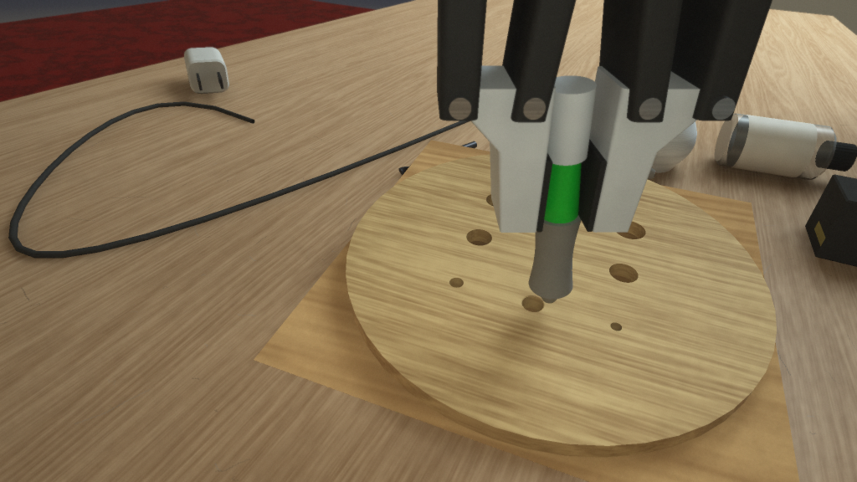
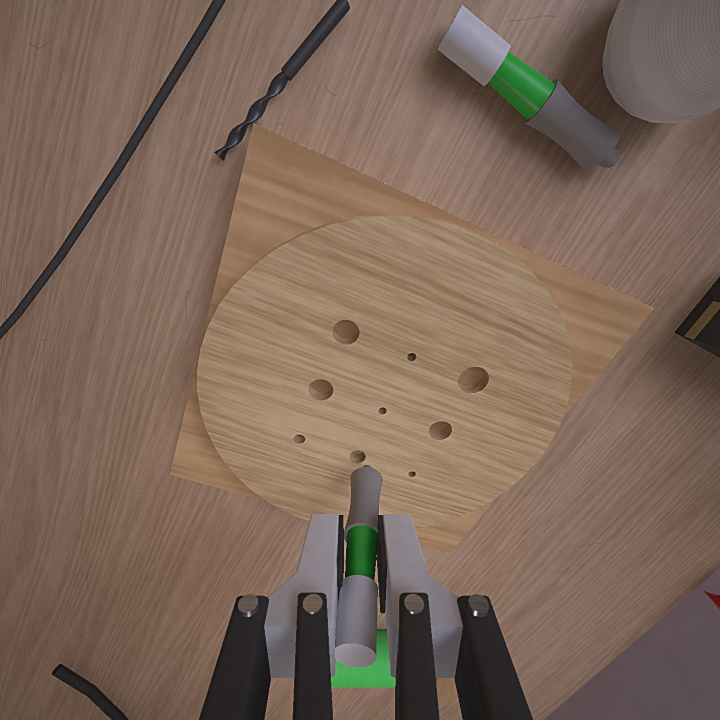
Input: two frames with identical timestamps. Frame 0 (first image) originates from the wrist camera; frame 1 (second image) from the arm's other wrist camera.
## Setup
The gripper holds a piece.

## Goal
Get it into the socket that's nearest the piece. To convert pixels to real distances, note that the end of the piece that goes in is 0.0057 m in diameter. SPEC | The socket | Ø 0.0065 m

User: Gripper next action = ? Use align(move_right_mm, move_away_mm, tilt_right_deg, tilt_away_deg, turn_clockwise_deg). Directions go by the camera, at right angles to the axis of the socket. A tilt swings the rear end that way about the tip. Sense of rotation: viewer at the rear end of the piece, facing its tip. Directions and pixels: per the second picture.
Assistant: align(-3.8, -2.2, 5, 2, 0)
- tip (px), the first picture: (549, 298)
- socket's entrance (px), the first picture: (532, 303)
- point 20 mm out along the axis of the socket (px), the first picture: (542, 254)
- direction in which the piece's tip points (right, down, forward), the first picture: [0.07, 0.78, 0.62]
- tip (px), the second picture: (367, 468)
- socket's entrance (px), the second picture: (357, 457)
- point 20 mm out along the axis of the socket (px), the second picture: (357, 495)
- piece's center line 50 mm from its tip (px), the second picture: (358, 593)
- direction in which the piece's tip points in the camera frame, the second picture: [0.08, -0.45, 0.89]
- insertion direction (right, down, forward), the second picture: [0.00, -0.48, 0.88]
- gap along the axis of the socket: 4.2 mm
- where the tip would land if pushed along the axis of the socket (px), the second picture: (366, 461)
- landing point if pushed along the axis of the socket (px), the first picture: (546, 308)
